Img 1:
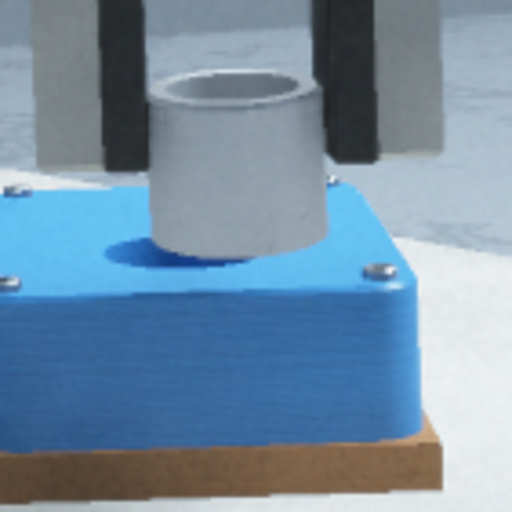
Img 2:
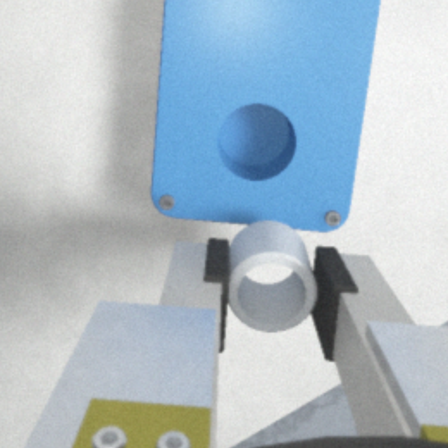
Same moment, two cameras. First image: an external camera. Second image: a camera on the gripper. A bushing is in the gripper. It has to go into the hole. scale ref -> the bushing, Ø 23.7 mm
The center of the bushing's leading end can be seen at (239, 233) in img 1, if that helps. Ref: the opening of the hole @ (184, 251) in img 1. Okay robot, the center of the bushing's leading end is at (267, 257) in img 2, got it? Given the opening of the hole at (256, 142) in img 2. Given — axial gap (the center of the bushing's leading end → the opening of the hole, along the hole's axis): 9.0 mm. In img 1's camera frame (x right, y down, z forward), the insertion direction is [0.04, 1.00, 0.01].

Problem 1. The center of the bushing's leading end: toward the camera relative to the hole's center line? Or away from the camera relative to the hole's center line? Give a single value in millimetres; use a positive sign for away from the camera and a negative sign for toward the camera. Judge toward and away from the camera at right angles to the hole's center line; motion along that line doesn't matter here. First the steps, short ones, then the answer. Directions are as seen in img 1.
Leading end at (239, 233), hole at (184, 251)
Gap along the axis ≈ 9.0 mm
Pushed straight in, it lands at (242, 300)
Its miss has a component of 50.6 px toward the camera
Scale that way ≈ 1.55 px/mm
Offset = 50.6 / 1.55 = 32.6 mm
Answer: -32.6
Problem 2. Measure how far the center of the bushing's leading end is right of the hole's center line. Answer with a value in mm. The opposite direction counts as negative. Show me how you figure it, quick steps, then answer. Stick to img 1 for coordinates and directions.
Leading end at (239, 233), hole at (184, 251)
Gap along the axis ≈ 9.0 mm
Pushed straight in, it lands at (242, 300)
Its miss has a component of 55.4 px right
Scale that way ≈ 7.11 px/mm
Offset = 55.4 / 7.11 = 7.8 mm
Answer: 7.8
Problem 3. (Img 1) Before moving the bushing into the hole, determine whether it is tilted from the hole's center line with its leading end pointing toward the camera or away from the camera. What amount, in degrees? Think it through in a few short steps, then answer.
If it were straight, the bushing would be seen about 79° from end-on
It's seen about 74° from end-on
Its rear end leans 79 - 74 = 5° toward the camera, so its leading end points away from the camera
Answer: Away, 5°
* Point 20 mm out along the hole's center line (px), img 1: (179, 115)
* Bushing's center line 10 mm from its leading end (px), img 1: (236, 159)
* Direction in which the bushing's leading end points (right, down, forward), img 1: [0.05, 0.99, 0.09]
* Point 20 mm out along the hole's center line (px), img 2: (261, 157)
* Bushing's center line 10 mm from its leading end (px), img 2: (269, 274)
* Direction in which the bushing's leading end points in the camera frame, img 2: [0.05, -0.24, 0.97]
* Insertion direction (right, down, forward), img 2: [0.03, -0.17, 0.98]
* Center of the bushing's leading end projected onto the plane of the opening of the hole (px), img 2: (265, 245)
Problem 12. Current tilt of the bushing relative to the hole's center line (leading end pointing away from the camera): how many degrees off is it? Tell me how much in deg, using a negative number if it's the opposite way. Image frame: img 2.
-4
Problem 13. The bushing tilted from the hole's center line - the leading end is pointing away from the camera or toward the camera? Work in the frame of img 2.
Toward
